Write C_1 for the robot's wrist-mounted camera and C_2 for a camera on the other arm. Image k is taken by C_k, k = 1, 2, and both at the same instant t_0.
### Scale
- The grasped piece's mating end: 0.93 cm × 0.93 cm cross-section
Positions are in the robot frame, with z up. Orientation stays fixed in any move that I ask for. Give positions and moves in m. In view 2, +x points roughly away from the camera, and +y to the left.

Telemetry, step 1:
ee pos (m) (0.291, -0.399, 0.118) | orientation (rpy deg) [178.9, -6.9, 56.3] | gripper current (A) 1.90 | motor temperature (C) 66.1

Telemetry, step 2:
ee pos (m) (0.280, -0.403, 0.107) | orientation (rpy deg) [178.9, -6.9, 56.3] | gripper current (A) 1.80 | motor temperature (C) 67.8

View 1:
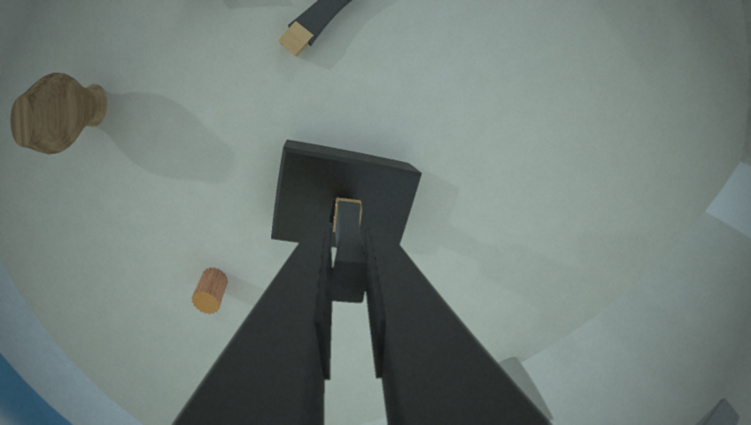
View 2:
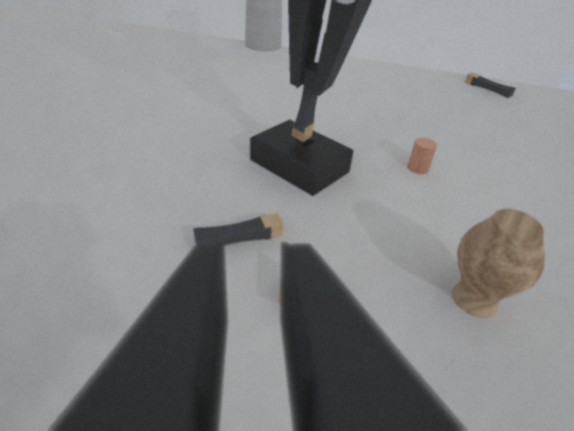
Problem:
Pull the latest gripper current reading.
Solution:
1.80 A
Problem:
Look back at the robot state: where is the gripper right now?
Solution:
(0.280, -0.403, 0.107)
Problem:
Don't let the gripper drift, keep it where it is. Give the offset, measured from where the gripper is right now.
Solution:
(0.000, 0.000, 0.000)
